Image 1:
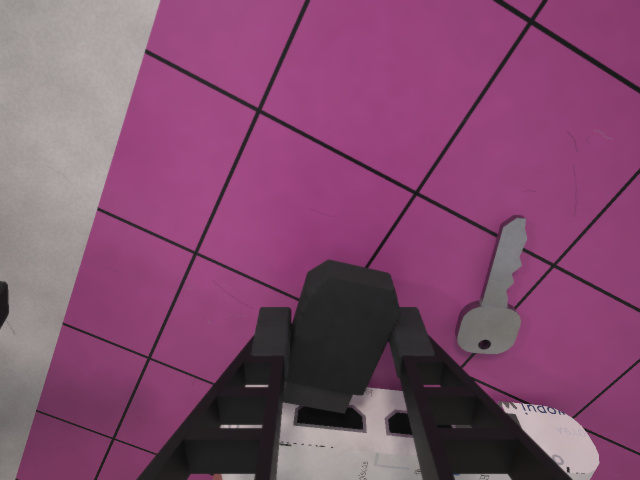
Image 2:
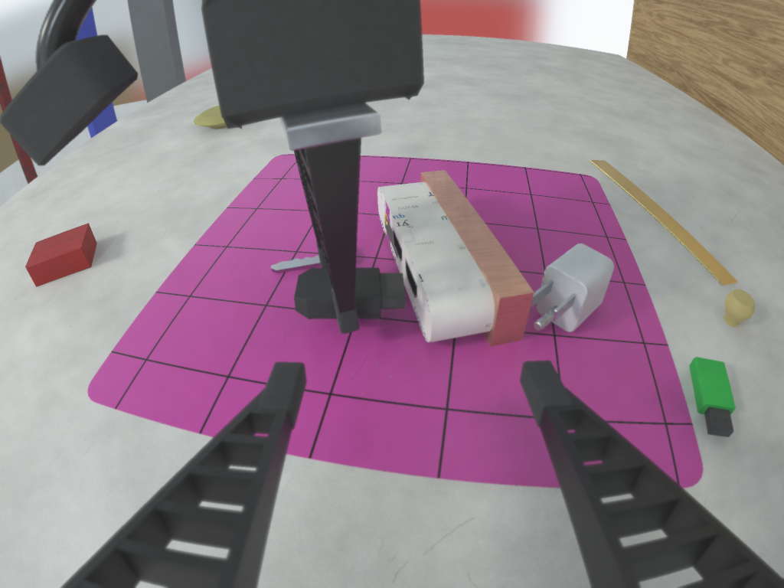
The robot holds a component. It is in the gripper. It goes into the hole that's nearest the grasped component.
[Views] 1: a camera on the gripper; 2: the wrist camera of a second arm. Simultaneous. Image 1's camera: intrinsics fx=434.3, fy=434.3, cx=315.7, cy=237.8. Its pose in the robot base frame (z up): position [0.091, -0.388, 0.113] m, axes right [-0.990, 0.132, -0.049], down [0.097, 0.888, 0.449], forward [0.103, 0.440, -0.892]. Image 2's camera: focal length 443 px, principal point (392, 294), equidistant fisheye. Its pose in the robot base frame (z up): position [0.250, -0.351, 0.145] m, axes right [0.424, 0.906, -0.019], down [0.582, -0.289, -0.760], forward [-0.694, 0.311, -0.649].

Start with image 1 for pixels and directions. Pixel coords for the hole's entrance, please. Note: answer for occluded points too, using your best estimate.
(330, 415)
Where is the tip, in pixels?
(313, 397)
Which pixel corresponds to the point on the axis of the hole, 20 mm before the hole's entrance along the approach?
(337, 368)
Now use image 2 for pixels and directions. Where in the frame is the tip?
(403, 292)
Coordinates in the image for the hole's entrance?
(411, 279)
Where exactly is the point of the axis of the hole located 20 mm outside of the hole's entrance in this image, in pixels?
(369, 285)
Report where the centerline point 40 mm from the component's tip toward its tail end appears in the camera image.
(316, 292)
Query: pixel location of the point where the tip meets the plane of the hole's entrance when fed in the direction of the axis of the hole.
(414, 290)
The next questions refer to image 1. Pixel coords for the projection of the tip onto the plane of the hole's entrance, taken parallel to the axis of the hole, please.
(311, 408)
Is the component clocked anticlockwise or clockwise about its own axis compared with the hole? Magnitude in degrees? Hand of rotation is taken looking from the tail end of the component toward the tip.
Anticlockwise, 3 degrees
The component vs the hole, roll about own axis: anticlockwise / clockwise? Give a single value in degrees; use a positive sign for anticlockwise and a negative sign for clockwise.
+3
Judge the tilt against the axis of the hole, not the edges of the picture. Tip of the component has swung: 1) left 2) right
1
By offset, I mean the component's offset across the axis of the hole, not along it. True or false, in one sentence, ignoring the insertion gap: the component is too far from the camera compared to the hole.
True, it is too far from the camera.
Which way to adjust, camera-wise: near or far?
Near.
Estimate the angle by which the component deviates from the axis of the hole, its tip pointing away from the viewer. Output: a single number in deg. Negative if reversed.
+3
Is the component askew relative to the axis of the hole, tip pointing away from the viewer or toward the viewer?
Away
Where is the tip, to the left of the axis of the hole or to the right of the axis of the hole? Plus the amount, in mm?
Left, 6 mm
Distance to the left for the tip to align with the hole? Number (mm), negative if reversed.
-6
